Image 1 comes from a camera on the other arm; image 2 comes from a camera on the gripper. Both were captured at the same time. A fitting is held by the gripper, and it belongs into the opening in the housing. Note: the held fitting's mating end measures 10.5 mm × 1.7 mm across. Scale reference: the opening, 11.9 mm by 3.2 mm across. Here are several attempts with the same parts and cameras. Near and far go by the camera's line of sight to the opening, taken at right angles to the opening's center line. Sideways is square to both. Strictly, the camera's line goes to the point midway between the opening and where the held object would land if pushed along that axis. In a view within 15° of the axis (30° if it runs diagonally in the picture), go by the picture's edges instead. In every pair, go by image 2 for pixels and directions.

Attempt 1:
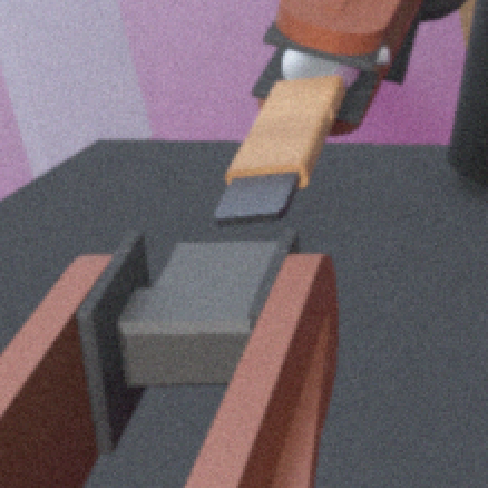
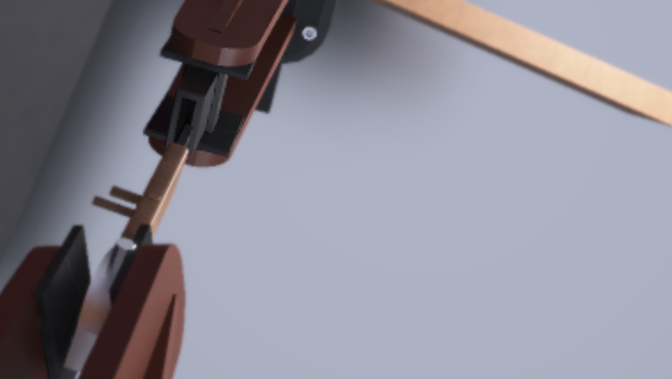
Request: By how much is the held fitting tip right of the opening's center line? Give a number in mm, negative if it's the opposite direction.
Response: 2.0
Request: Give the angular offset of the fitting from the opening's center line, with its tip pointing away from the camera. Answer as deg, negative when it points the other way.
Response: 1

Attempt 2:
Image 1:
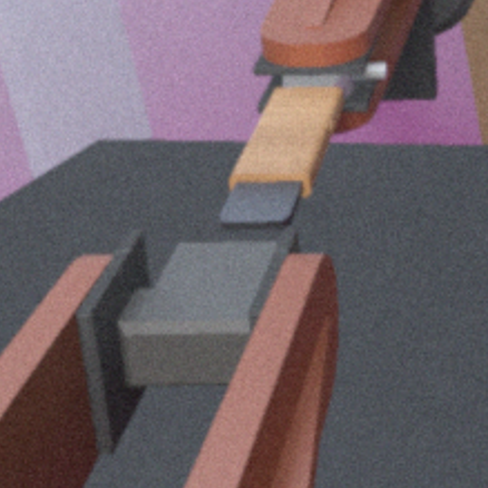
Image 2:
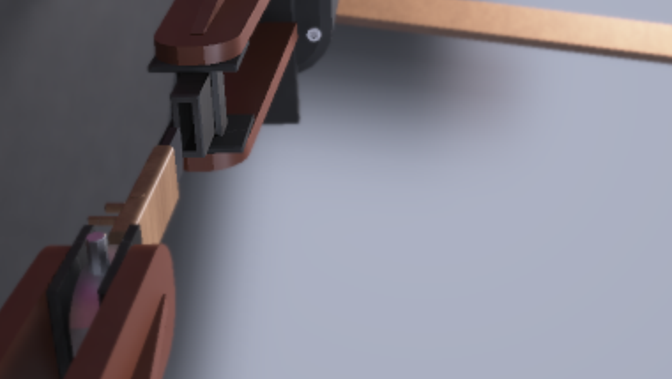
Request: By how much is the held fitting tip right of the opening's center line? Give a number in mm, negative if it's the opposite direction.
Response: 0.0
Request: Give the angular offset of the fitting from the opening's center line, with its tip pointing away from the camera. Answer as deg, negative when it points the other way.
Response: 0

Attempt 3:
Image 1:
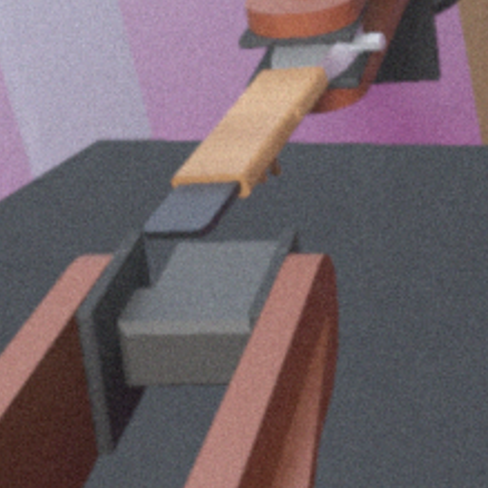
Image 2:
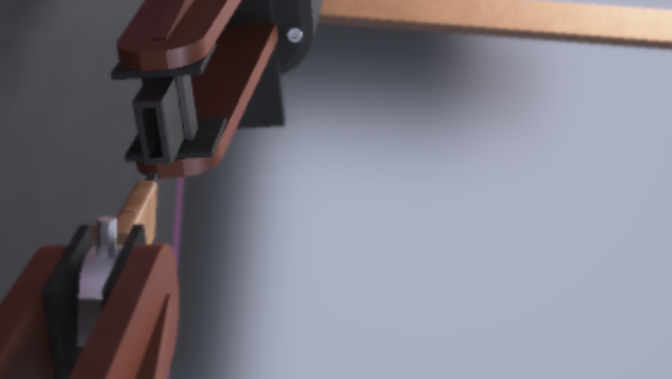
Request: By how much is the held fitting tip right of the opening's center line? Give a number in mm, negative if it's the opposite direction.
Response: 6.0
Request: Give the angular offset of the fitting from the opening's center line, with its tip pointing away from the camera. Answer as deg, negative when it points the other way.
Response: 13
